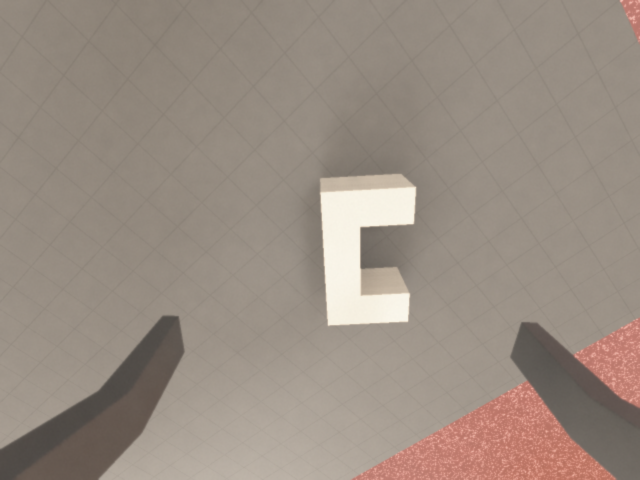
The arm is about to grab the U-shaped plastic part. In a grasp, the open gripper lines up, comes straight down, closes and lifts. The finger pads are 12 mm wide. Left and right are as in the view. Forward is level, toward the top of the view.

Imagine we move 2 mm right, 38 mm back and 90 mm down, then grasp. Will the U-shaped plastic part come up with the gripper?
Yes.

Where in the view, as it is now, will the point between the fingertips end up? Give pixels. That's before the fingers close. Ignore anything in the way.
(336, 285)

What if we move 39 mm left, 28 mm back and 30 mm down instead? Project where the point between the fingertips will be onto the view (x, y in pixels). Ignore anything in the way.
(237, 344)

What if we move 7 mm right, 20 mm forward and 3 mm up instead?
(386, 275)

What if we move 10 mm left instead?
(311, 337)

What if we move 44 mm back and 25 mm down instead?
(340, 388)
